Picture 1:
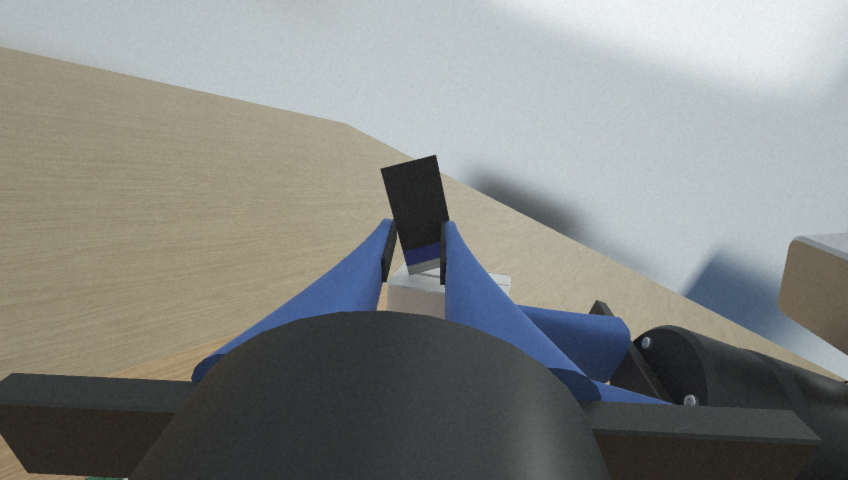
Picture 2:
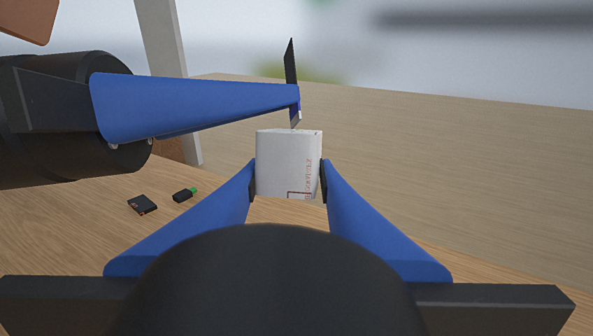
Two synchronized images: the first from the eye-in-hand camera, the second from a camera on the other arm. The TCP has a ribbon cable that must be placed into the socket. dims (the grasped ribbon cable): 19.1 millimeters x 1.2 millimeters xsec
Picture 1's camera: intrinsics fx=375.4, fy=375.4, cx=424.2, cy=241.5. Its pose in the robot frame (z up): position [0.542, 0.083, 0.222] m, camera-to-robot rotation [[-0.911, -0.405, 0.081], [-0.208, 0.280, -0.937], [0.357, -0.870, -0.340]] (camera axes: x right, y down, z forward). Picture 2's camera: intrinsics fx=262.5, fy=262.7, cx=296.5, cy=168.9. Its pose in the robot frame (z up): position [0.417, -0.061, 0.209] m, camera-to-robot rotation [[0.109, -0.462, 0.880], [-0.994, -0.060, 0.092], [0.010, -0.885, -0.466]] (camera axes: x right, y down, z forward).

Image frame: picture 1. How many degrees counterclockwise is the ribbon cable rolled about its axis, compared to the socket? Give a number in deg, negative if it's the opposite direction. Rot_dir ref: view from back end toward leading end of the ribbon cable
22

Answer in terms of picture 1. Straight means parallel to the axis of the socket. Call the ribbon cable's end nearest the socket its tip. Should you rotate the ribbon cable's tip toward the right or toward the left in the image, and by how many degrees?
Toward the left, 16°

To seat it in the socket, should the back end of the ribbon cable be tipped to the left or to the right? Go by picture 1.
right

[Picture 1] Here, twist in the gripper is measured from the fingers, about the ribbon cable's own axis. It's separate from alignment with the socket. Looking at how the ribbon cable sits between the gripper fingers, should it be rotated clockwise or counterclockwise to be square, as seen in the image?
Clockwise

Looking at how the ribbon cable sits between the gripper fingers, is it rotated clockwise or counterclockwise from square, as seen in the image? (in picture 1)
Counterclockwise

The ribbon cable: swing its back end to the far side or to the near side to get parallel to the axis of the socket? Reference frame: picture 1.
far side
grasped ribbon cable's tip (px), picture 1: [433, 268]
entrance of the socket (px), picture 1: [436, 276]
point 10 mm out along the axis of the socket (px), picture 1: [438, 251]
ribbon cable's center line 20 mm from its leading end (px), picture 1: [422, 219]
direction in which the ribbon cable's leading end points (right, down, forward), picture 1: [0.21, 0.89, 0.41]
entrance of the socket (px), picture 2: [294, 130]
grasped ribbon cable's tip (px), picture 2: [295, 124]
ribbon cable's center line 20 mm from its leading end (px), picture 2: [291, 86]
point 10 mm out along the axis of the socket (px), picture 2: [295, 110]
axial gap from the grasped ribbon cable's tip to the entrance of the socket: 2.9 mm
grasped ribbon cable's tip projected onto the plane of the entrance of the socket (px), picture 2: [295, 130]
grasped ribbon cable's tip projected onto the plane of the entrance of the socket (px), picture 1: [433, 275]

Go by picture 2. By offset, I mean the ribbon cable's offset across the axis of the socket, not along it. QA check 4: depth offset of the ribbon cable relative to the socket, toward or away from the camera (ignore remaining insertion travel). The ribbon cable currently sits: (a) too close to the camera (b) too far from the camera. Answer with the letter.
b

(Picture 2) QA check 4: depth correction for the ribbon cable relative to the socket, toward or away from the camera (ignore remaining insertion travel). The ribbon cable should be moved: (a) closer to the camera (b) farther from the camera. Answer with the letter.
a
